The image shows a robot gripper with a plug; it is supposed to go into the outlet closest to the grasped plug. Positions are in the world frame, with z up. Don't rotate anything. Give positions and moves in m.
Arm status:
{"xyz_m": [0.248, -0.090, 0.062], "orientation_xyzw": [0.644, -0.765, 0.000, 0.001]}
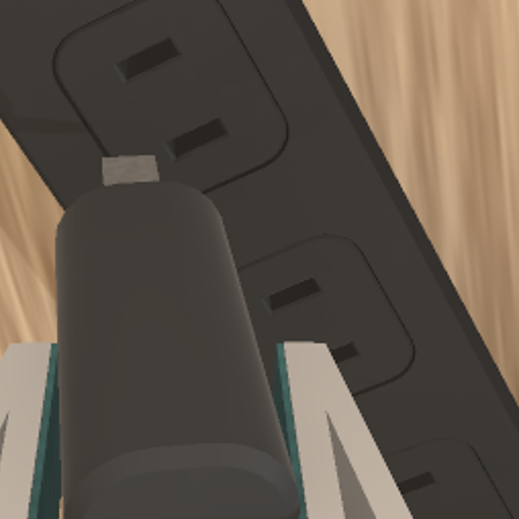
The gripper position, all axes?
[0.248, -0.090, 0.062]
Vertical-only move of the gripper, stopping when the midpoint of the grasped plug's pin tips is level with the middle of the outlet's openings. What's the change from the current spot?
[0.000, 0.000, -0.007]
